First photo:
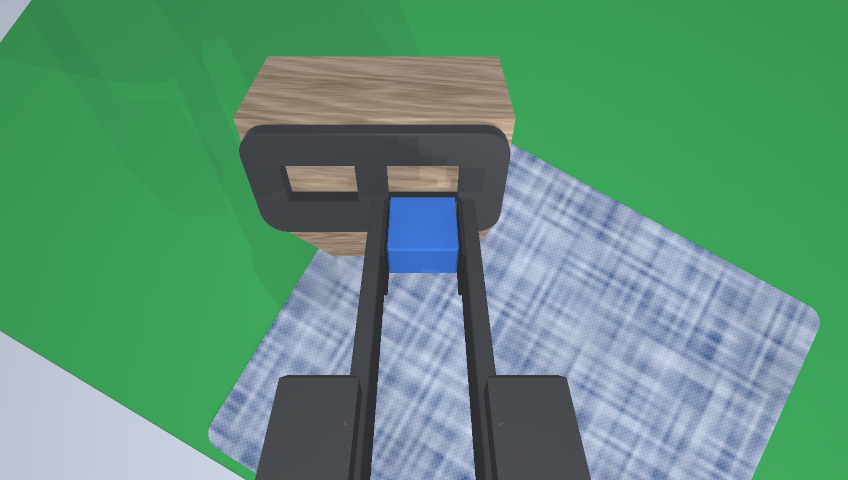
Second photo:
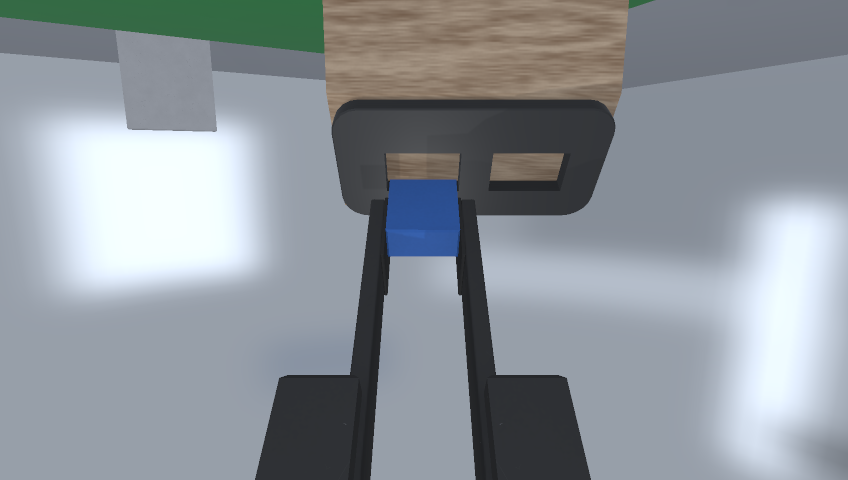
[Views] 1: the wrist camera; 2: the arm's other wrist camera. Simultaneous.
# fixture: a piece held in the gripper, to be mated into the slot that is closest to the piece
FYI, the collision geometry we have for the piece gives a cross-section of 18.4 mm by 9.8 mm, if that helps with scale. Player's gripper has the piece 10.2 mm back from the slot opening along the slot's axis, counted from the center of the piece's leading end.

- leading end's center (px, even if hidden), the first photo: (422, 209)
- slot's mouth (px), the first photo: (423, 184)
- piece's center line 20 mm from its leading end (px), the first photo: (423, 259)
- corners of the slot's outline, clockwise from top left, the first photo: (385, 166), (460, 166), (458, 201), (388, 201)
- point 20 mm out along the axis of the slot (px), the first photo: (423, 229)
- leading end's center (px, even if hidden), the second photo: (423, 192)
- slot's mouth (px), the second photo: (422, 172)
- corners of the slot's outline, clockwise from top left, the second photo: (384, 153), (461, 153), (458, 190), (386, 190)
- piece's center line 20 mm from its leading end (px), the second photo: (422, 242)
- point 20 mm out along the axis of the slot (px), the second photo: (422, 218)
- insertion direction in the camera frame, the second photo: [0.00, -0.72, 0.69]
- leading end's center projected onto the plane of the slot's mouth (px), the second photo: (423, 170)
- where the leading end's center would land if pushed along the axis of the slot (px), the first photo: (422, 187)

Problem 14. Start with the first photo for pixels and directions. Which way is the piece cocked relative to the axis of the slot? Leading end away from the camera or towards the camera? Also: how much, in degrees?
0°

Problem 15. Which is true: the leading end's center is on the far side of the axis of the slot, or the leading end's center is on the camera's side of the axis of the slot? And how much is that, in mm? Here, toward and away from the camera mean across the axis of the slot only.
far side, 1 mm

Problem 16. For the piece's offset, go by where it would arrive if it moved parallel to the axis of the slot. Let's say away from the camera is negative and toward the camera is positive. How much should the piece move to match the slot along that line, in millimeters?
+1 mm

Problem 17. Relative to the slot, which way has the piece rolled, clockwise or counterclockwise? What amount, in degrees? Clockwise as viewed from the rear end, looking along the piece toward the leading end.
0°

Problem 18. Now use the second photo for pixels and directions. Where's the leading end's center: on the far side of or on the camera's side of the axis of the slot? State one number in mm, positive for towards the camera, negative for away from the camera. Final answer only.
1
